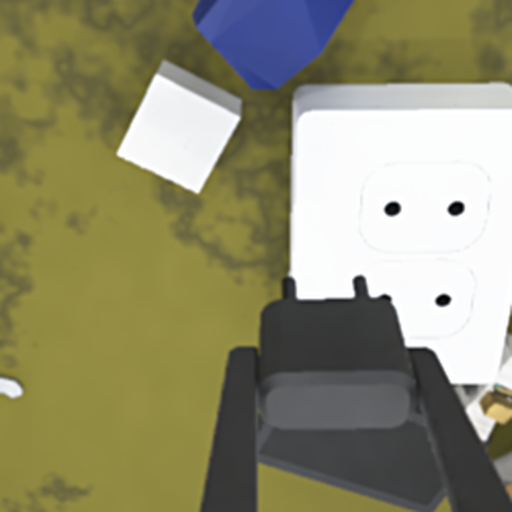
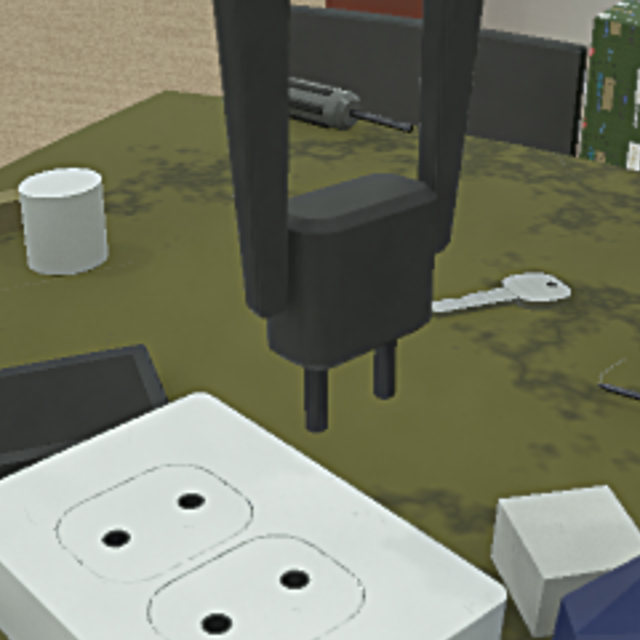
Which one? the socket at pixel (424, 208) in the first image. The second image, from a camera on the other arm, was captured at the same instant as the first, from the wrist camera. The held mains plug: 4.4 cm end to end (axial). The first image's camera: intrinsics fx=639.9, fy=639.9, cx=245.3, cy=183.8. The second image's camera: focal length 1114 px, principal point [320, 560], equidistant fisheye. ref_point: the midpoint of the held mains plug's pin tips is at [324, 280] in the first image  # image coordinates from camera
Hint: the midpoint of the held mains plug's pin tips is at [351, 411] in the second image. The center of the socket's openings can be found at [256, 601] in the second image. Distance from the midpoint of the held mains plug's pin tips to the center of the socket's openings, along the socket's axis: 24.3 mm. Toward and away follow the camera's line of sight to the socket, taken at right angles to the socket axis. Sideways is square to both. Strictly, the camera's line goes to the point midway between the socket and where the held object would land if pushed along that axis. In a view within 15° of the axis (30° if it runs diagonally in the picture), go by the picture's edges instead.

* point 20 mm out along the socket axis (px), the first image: [441, 243]
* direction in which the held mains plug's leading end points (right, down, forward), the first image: [0.04, -0.48, 0.88]
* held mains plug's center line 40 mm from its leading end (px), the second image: [352, 216]
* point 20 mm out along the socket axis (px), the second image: [253, 517]
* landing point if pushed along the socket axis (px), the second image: [348, 510]
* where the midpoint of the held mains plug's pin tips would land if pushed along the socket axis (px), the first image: [316, 235]

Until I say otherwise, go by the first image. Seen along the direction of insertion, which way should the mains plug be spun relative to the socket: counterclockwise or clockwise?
It should be spun clockwise.

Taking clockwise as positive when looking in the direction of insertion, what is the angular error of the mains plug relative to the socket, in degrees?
-3.0°

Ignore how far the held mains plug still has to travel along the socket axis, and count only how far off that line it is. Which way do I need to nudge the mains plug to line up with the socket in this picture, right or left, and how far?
Right, 33 mm

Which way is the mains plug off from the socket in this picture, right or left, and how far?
Left, 33 mm

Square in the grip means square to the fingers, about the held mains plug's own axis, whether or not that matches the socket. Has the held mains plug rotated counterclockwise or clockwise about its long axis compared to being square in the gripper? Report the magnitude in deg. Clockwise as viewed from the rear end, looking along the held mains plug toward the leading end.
counterclockwise, 3.1°

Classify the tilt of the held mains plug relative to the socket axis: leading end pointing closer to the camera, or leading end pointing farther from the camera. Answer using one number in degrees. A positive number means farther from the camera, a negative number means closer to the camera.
-2.5

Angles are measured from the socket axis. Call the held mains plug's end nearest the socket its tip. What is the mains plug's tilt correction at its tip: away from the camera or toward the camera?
The tip needs 2.5° away from the camera.

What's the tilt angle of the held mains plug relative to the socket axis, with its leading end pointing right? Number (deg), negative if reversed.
2.6

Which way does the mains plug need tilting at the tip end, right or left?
Left
